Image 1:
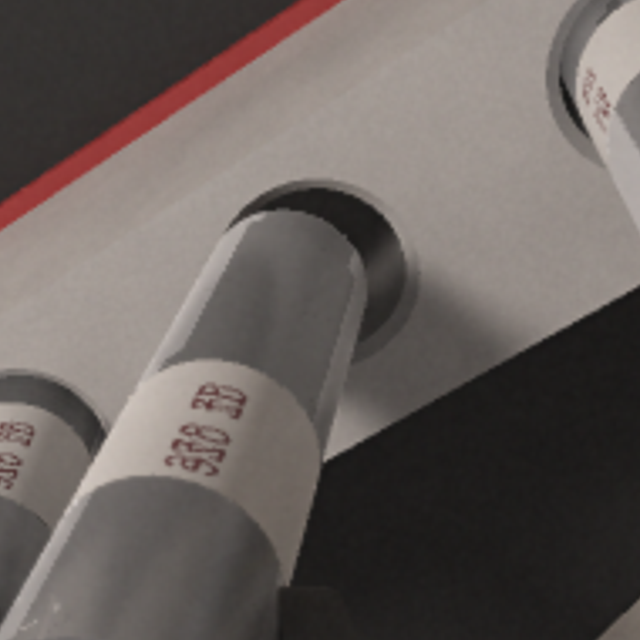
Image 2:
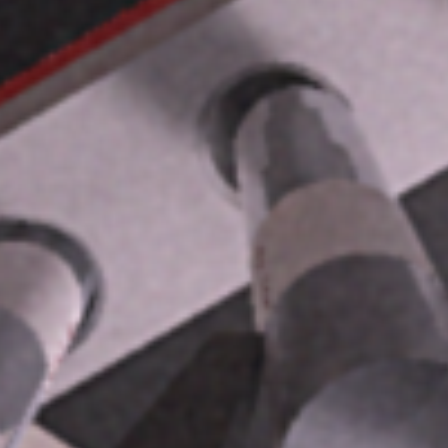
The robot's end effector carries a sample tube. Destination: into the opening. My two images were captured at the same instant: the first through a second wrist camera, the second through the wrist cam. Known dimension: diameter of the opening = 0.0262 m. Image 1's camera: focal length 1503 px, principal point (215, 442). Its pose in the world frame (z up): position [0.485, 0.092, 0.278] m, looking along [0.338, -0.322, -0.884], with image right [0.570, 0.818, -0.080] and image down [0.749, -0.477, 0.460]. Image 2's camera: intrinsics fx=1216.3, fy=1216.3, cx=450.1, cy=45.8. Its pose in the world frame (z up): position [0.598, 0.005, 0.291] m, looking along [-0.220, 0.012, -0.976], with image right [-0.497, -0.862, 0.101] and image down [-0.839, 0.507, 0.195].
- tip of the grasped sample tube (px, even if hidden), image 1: (287, 285)
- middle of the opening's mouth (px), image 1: (316, 277)
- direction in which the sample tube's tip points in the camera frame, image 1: [0.19, -0.45, 0.87]
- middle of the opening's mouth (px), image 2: (277, 140)
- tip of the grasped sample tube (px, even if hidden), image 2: (299, 148)
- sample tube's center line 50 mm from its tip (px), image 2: (330, 248)
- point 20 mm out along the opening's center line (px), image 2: (272, 172)
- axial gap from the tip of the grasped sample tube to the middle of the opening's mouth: 4 mm
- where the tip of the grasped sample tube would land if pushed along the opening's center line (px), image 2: (300, 142)
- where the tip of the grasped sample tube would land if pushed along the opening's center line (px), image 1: (288, 276)

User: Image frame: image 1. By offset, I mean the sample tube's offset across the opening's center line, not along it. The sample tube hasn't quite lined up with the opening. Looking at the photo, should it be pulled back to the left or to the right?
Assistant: It should be pulled back to the right.

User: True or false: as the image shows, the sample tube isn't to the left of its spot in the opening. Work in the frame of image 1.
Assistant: False

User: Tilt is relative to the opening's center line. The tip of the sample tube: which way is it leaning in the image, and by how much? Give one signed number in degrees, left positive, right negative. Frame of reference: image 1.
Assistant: -6.2°

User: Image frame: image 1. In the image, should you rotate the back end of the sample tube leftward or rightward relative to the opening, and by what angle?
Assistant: Rightward, 6.2°
